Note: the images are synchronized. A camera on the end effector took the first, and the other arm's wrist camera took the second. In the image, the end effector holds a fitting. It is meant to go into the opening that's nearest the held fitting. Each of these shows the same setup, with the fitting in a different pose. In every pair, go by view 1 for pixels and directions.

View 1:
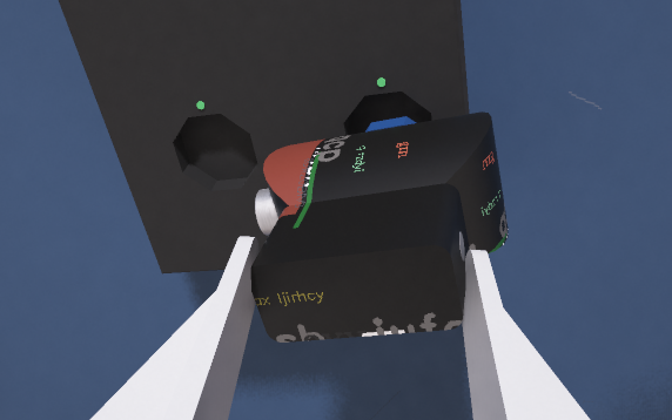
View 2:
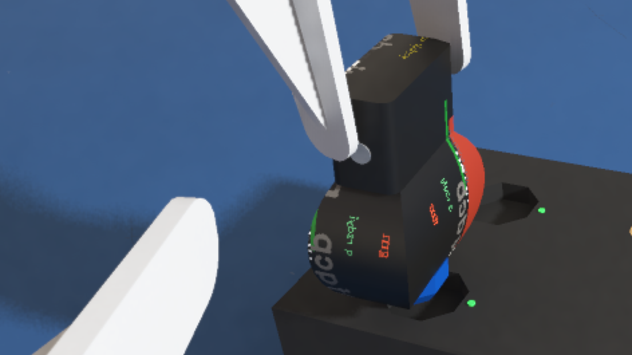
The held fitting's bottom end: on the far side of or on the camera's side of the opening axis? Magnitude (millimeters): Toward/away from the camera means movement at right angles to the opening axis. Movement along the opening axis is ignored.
Far side, 3.2 mm
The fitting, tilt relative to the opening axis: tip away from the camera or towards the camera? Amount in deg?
Away, 2°
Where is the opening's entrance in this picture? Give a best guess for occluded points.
[389, 135]
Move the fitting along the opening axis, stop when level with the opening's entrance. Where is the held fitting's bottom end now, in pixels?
[400, 149]
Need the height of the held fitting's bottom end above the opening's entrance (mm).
2.5 mm

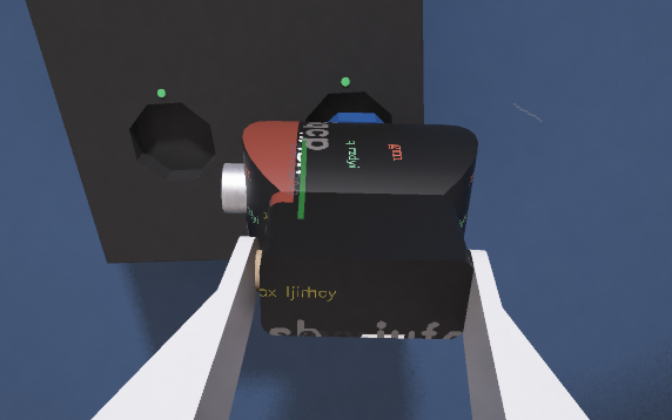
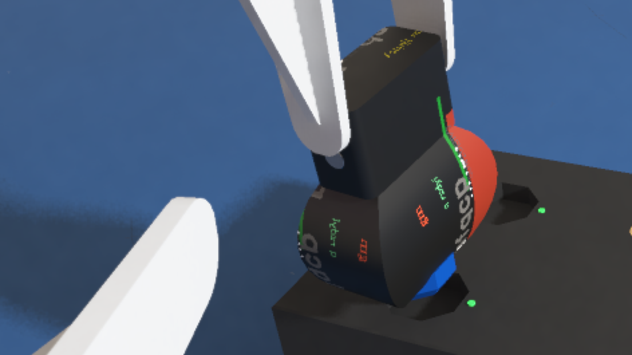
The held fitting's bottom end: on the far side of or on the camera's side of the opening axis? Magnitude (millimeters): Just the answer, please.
Far side, 1.0 mm
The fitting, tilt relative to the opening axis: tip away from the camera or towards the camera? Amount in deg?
0°
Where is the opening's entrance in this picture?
[349, 133]
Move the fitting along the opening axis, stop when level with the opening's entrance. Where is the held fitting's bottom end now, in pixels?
[354, 138]
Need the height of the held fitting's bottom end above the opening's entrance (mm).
5.3 mm

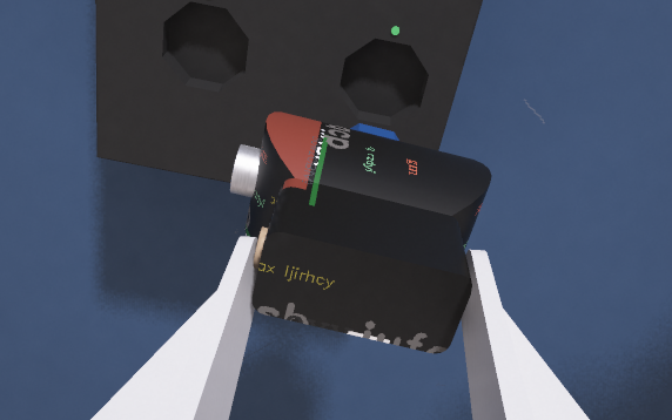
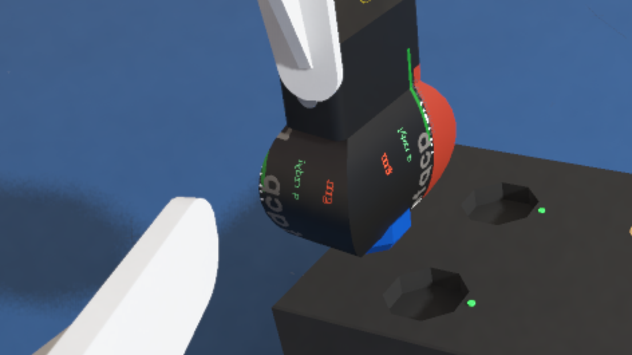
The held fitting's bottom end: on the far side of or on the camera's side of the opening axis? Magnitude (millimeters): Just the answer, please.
Far side, 14.8 mm
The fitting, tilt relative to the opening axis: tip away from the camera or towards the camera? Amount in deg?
Away, 4°
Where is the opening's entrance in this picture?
[383, 83]
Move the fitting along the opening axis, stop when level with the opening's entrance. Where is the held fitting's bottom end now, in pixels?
[367, 137]
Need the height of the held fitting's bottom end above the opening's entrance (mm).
14.9 mm
